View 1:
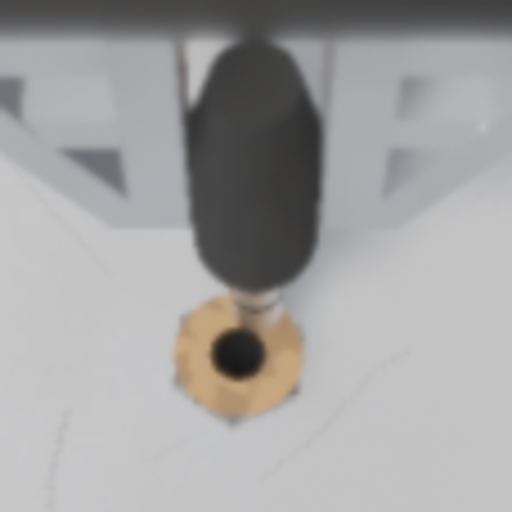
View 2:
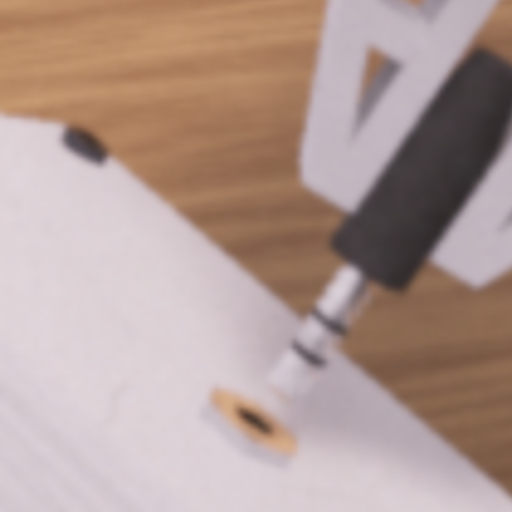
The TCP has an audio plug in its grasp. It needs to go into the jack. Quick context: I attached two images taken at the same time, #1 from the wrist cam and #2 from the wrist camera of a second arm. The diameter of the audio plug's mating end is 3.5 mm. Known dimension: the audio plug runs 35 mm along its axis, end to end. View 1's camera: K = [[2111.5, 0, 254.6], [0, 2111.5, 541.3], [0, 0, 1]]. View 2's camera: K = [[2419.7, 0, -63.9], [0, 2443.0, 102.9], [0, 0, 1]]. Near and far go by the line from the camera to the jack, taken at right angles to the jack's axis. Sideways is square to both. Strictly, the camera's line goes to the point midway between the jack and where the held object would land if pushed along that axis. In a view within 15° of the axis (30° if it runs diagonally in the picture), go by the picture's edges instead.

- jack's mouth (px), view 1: [238, 354]
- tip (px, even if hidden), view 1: [256, 310]
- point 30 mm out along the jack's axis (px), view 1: [234, 186]
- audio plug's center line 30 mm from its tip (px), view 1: [254, 125]
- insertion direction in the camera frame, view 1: [0.00, 0.23, 0.97]
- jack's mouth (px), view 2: [253, 420]
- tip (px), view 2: [282, 393]
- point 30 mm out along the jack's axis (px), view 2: [440, 142]
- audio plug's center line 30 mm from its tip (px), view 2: [467, 115]
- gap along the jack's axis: 2.8 mm
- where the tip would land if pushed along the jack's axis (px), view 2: [265, 418]
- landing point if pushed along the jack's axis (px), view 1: [256, 323]

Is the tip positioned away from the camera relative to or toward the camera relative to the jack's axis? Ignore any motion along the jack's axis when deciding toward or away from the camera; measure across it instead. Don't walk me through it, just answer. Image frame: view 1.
away

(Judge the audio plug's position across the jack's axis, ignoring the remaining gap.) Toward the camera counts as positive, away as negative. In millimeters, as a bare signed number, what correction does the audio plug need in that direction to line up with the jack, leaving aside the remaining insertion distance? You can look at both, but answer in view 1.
2.3

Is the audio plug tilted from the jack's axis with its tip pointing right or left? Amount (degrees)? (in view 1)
0°
